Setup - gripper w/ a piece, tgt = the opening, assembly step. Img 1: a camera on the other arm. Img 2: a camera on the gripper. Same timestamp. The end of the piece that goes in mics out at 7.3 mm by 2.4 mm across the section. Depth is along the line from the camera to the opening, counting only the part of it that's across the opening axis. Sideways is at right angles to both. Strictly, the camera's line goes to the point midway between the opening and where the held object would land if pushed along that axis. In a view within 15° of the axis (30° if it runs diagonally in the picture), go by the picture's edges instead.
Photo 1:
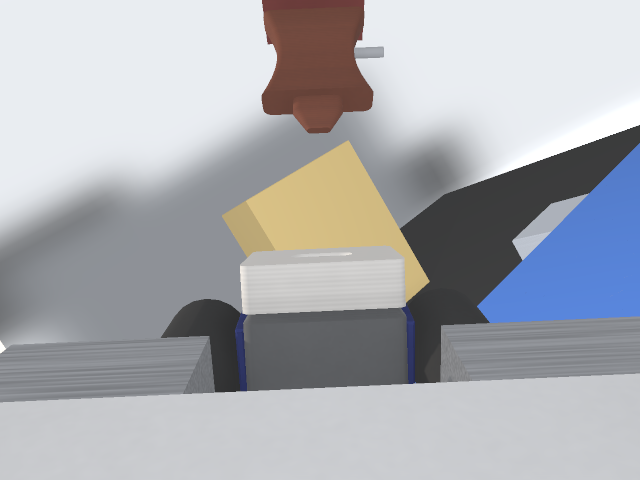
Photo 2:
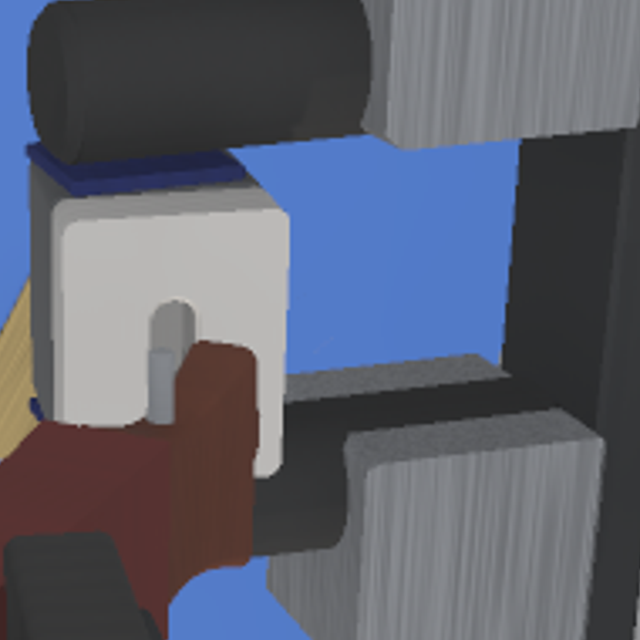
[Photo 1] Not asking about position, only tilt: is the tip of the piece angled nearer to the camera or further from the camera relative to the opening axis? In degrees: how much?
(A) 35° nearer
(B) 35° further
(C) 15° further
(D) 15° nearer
A
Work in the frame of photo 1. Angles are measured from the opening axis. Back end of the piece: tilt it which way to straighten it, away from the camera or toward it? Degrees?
Toward the camera, 35°
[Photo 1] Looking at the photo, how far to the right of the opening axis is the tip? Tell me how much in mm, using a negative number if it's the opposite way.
0
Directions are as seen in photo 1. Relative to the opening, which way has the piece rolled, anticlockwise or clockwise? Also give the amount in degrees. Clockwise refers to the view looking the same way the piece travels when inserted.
0°
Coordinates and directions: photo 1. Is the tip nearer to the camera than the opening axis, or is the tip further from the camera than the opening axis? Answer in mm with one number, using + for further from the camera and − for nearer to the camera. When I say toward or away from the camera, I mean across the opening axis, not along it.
-2
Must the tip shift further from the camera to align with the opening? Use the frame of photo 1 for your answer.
Yes
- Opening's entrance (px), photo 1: (321, 254)
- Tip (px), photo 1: (318, 130)
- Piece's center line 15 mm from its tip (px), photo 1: (315, 56)
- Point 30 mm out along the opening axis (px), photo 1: (312, 48)
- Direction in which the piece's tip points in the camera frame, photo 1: [0.03, 0.87, -0.49]
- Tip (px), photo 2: (251, 429)
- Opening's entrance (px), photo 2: (174, 352)
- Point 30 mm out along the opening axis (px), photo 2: (259, 503)
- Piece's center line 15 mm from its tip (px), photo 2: (161, 504)
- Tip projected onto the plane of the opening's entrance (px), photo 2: (201, 345)
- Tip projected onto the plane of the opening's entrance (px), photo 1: (324, 256)
